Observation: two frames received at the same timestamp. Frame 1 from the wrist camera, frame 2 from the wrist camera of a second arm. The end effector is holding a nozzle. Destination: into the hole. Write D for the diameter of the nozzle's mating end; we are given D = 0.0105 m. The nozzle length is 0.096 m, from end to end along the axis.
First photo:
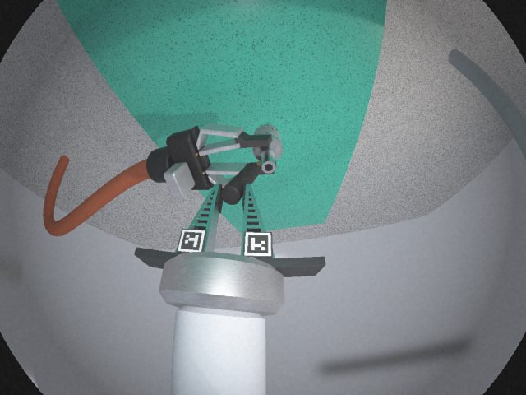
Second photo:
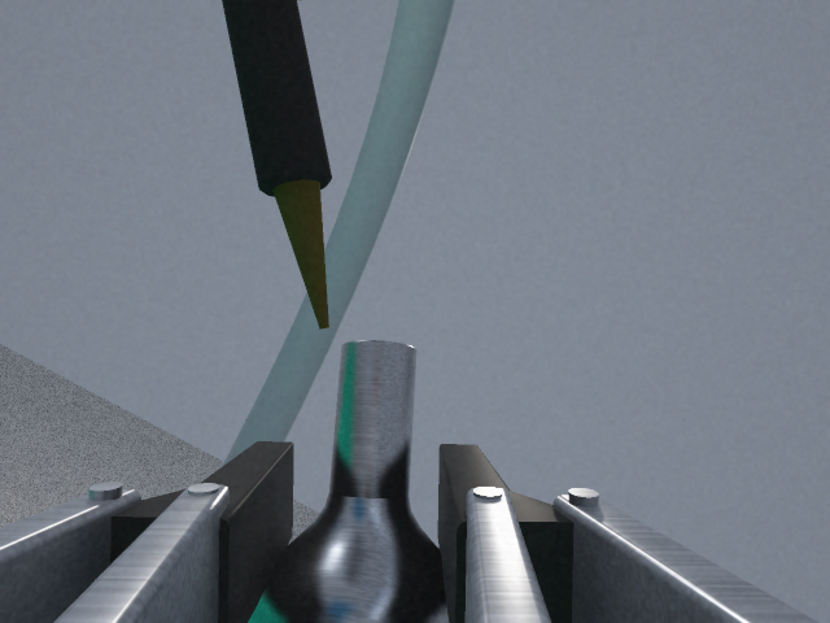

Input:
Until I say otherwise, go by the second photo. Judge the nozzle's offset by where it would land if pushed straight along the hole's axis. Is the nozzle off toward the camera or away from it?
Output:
toward
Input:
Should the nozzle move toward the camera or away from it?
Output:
away
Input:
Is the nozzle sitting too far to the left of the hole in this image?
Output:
Yes
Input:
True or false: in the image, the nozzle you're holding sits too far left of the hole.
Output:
True
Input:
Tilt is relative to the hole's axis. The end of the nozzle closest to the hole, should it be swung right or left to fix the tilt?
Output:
It should be swung left.
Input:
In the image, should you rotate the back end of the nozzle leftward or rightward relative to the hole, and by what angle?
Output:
Rightward, 16°
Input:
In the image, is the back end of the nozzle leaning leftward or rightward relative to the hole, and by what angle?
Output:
Leftward, 16°
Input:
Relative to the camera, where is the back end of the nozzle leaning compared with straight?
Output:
Toward the camera
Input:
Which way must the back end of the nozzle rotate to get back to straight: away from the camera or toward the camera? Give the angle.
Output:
Away from the camera, 10°
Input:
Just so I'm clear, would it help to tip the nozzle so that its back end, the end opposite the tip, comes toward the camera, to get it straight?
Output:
No
